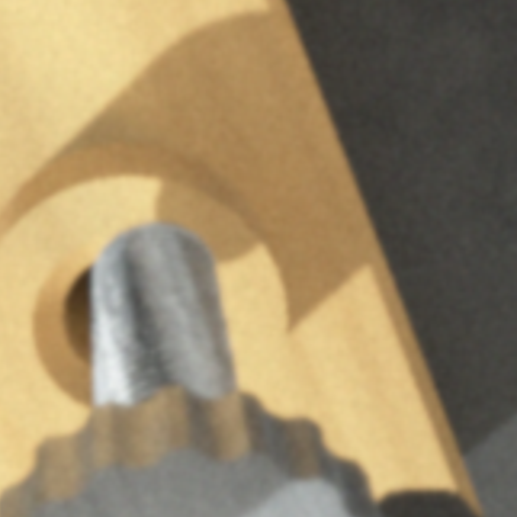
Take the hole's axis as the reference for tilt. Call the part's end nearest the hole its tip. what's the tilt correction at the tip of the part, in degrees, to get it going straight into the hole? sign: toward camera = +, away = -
-2.5°

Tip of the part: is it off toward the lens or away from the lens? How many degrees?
Toward the lens, 2.5°

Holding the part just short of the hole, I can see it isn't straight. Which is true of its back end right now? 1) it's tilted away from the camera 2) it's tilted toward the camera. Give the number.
1

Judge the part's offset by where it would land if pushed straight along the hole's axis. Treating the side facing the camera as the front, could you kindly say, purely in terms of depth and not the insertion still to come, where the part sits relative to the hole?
In front of it

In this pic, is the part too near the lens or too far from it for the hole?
Too near

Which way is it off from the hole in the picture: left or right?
Right

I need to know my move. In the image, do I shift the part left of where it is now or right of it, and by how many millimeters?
Left of it, 1.7 mm

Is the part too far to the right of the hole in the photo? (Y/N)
Y
